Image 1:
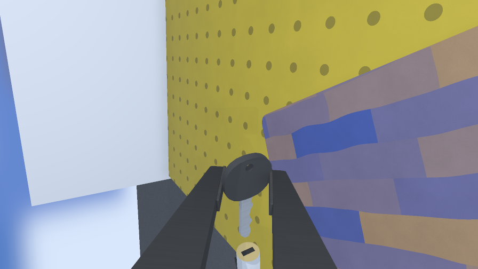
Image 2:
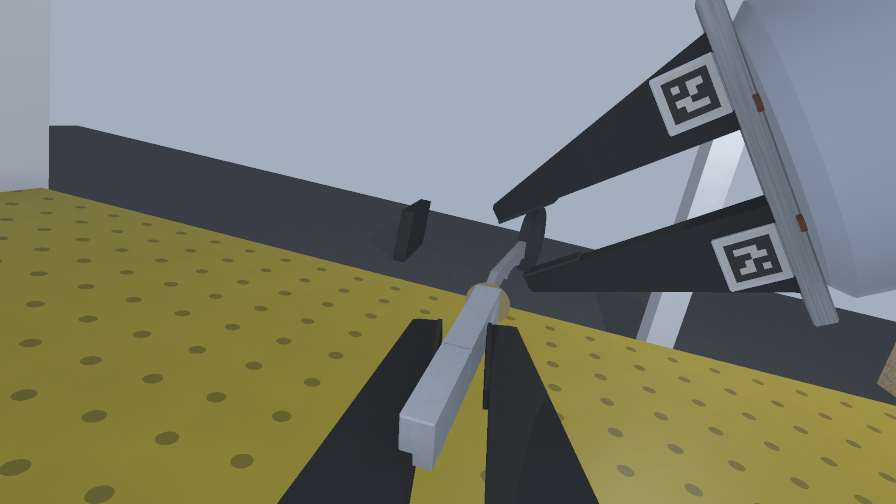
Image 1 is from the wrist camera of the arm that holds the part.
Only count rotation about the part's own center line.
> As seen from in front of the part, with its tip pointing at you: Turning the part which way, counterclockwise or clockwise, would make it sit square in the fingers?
counterclockwise

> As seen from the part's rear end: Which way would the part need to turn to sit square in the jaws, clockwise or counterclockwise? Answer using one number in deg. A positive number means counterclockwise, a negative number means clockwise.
-31

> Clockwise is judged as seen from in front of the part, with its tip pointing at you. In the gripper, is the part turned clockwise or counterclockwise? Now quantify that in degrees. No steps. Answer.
31 degrees clockwise

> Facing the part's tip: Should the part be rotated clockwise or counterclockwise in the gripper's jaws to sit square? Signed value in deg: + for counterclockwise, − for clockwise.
+31
